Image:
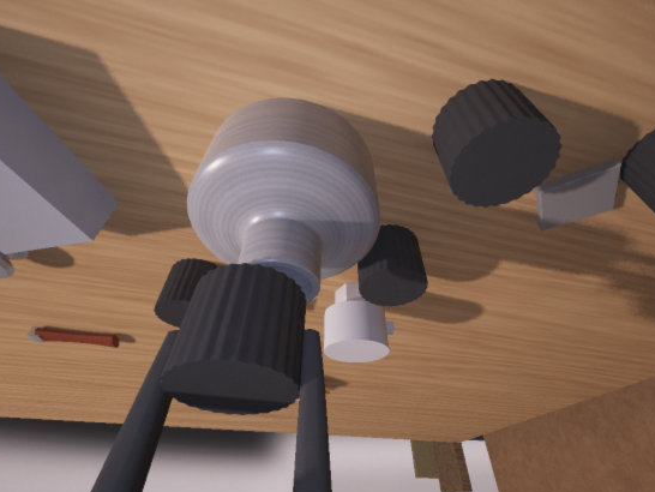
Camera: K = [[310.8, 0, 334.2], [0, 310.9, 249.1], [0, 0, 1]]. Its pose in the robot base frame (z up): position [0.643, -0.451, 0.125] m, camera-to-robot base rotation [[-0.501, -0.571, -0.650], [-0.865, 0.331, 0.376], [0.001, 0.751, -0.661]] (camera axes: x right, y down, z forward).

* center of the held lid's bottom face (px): (252, 299)
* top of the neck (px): (277, 287)
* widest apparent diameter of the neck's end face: 84 px
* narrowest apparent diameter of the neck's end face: 46 px
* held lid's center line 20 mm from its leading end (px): (240, 355)
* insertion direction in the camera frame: [0.00, -0.75, 0.66]
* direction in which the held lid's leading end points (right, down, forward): [-0.01, -0.70, 0.72]
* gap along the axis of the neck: 5 mm
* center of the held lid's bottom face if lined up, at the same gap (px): (275, 300)
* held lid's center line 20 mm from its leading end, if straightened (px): (240, 357)
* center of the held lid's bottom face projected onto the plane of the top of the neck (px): (255, 287)

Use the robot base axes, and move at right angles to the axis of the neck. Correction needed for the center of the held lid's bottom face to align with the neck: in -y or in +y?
-y

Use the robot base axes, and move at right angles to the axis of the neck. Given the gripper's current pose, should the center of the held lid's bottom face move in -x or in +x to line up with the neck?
-x

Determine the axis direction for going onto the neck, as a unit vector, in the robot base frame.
[0.00, 0.00, -1.00]

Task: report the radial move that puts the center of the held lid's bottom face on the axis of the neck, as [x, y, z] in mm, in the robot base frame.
[-4.0, -6.8, 0.0]

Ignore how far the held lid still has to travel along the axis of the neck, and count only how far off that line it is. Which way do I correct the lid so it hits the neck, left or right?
right

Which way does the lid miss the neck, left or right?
left

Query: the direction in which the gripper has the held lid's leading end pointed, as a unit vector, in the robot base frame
[-0.06, 0.05, -1.00]

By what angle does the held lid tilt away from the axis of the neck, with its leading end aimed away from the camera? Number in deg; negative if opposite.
4.6
